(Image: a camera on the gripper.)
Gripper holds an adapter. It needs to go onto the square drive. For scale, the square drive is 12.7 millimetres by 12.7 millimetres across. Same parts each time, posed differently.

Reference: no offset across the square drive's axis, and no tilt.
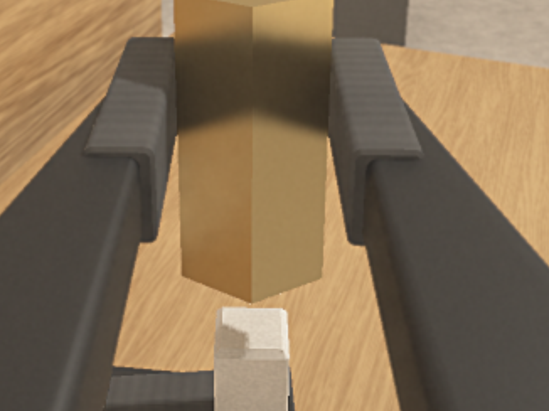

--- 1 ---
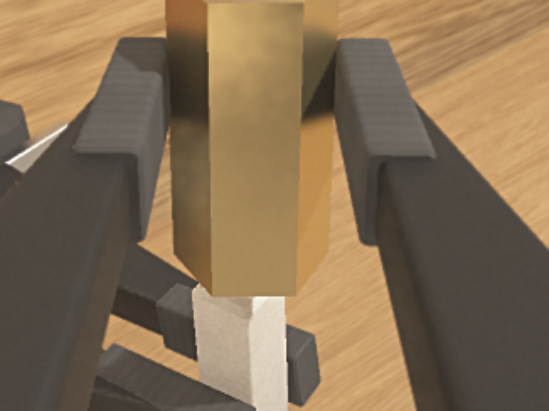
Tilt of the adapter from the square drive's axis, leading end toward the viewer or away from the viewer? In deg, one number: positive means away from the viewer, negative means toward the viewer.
-4
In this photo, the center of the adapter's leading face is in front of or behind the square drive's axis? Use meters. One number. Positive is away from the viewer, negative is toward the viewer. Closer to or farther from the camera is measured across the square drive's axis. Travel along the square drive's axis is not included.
-0.0085
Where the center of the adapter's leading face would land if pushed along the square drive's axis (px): (254, 313)
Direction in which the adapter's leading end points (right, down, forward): [0.01, 0.94, 0.34]

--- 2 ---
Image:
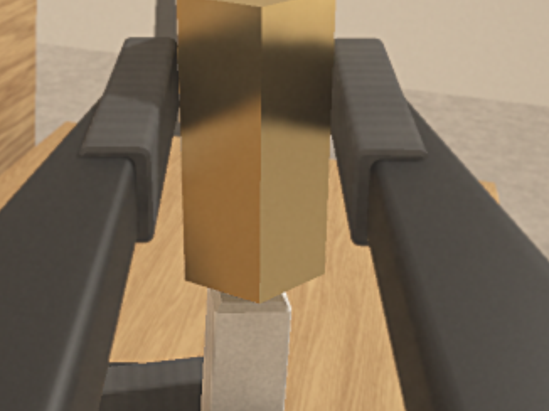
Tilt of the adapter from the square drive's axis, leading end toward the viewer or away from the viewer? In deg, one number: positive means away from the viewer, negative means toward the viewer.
+9
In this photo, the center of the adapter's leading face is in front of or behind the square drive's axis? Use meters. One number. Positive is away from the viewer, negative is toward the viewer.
+0.0001
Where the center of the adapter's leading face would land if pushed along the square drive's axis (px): (249, 285)
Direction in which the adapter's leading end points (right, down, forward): [0.01, 0.94, 0.34]

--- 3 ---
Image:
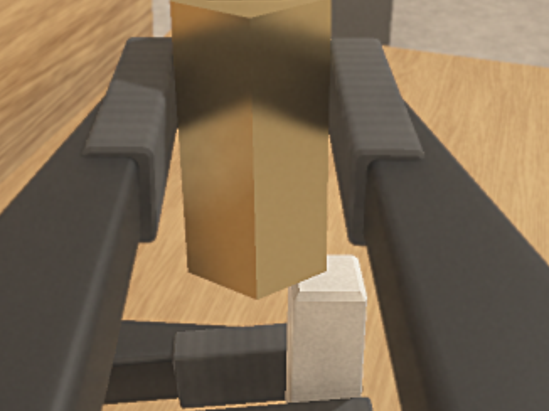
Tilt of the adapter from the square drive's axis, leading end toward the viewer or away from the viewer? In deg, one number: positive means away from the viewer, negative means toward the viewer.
+5
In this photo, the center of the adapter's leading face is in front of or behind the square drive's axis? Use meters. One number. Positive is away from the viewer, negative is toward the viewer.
-0.0043
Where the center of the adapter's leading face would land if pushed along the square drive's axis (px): (256, 284)
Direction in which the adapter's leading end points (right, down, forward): [0.04, 0.91, 0.40]

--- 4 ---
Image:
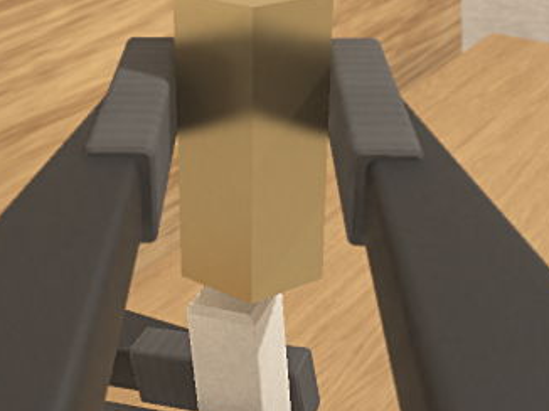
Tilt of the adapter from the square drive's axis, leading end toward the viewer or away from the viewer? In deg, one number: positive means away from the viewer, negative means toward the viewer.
+2
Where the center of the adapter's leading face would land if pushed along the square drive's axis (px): (254, 288)
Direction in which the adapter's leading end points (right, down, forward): [0.01, 0.94, 0.34]

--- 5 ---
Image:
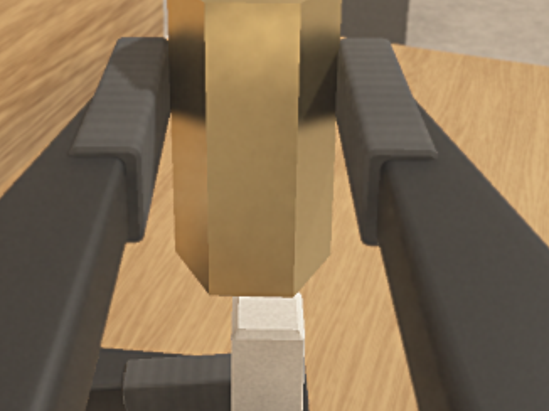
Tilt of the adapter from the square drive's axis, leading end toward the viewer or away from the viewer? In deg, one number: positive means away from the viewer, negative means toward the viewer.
0
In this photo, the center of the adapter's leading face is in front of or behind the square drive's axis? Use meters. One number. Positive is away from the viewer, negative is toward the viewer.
-0.0041
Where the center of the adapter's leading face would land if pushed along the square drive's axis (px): (252, 324)
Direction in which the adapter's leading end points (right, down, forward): [0.01, 0.94, 0.34]

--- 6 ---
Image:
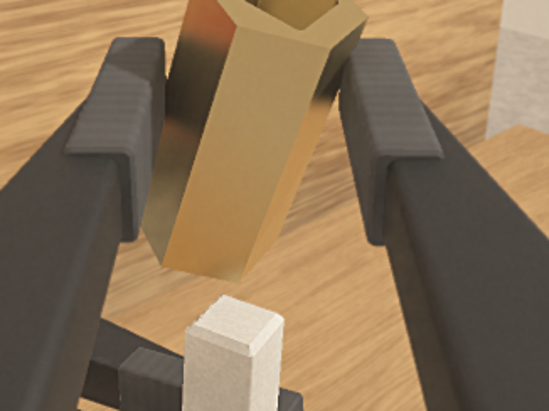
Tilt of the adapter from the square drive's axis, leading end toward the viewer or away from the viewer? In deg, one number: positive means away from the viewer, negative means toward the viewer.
+18
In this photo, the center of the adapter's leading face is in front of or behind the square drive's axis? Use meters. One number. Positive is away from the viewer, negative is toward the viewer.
+0.0094
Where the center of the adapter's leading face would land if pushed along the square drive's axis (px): (201, 285)
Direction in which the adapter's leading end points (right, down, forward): [-0.25, 0.82, 0.52]
